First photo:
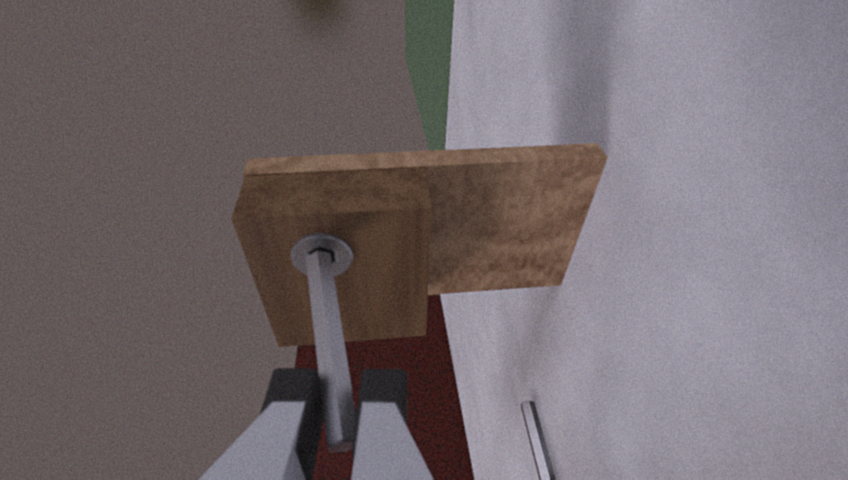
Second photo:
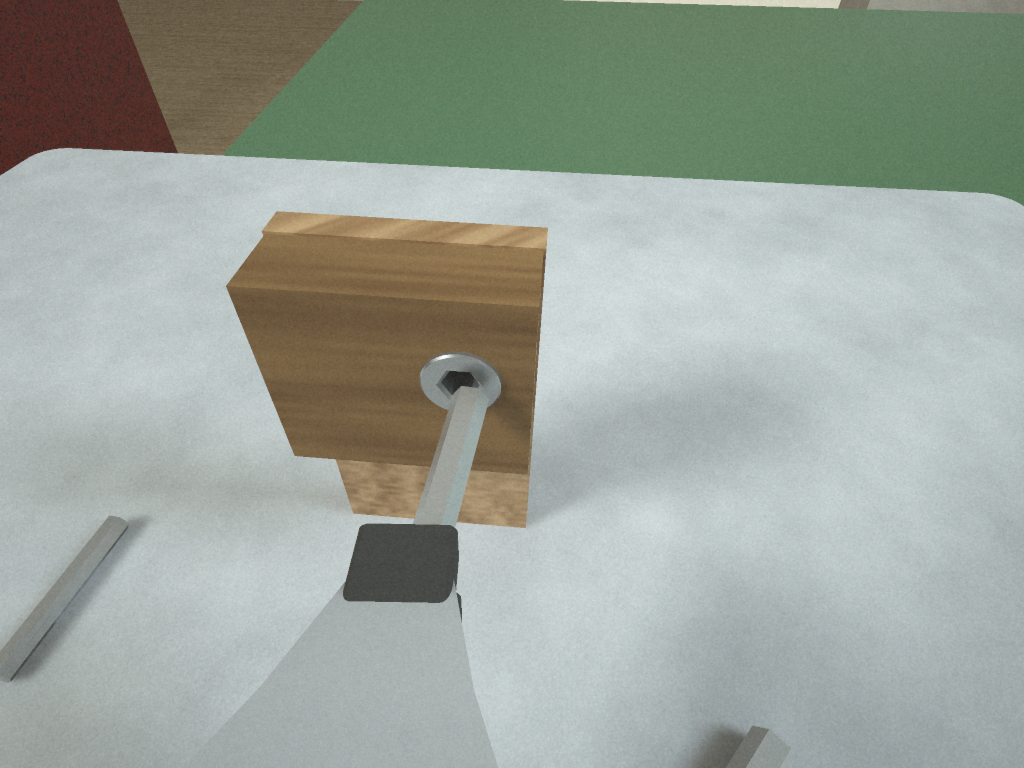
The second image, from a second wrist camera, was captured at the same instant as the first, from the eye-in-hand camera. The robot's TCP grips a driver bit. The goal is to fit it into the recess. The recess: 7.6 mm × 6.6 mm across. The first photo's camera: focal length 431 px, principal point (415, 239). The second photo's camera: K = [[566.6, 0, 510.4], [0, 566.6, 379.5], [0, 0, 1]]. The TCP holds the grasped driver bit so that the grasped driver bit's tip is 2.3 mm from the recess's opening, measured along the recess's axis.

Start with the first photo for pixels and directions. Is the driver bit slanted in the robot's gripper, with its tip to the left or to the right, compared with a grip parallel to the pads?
Left

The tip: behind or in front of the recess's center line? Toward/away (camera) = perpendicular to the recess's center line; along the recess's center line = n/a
In front

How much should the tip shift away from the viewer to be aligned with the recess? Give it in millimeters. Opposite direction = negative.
+2.5

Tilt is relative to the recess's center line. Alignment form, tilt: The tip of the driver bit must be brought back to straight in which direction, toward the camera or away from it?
The tip must be brought back 4° away from the camera.

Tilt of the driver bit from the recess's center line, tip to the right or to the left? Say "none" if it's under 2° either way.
Left

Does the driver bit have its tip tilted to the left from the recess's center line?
Yes
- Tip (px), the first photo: (318, 258)
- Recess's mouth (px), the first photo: (322, 258)
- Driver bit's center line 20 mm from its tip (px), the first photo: (328, 326)
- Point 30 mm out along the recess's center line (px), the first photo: (313, 360)
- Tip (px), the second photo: (471, 394)
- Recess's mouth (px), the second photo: (459, 386)
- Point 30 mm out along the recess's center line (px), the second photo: (431, 523)
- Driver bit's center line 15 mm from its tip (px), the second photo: (451, 464)
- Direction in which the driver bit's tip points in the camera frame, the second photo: [0.19, -0.79, 0.59]
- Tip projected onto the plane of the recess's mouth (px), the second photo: (473, 386)
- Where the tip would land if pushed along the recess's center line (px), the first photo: (319, 251)
